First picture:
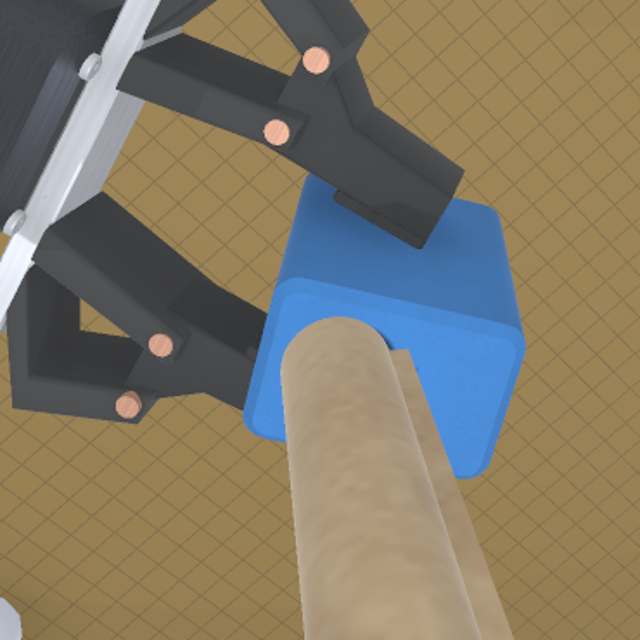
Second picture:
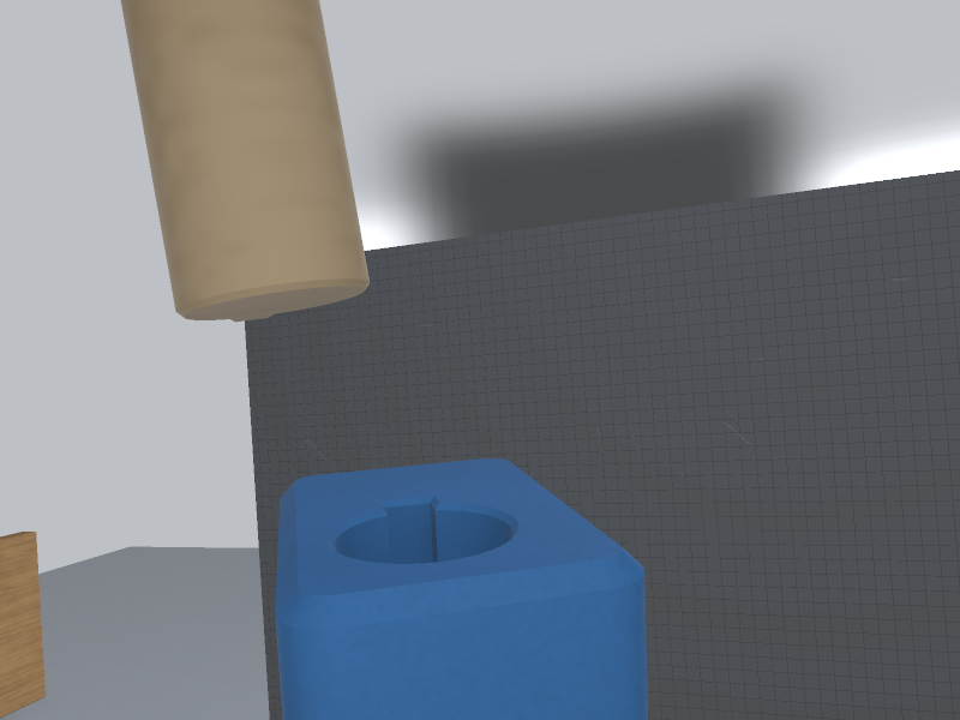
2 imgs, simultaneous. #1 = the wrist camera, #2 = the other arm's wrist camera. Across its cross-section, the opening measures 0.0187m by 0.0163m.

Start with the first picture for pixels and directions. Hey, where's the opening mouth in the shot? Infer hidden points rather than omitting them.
[346, 369]
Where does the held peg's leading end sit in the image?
[335, 367]
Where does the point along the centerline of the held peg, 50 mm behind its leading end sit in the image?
[379, 580]
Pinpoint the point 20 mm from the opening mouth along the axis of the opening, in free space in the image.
[339, 437]
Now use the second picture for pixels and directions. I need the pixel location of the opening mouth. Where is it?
[424, 529]
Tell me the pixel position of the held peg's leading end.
[276, 304]
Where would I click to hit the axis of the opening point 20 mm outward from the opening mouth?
[412, 311]
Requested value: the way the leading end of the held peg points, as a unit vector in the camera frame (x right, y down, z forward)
[0.18, 0.98, 0.00]
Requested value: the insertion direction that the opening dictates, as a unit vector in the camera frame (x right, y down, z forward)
[0.04, 0.99, 0.10]
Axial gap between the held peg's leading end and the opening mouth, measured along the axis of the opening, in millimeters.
21.2 mm
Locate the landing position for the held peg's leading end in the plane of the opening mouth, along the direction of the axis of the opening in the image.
[294, 557]
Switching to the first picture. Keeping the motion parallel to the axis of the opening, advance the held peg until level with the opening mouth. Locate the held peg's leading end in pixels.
[344, 301]
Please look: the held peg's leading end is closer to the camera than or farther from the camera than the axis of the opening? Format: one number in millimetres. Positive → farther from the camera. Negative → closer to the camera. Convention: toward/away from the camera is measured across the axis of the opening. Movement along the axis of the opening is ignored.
-11.9
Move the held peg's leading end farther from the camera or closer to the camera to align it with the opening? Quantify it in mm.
farther, 11.9 mm
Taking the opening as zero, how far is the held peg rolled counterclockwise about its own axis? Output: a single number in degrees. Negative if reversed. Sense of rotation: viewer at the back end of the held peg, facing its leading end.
15
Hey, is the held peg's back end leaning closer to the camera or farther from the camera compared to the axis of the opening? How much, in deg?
closer, 5°
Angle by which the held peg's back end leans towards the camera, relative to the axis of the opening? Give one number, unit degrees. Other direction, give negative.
5
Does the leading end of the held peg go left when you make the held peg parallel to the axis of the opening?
no
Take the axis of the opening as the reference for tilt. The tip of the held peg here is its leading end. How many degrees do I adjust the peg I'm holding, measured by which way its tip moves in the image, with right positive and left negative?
8°
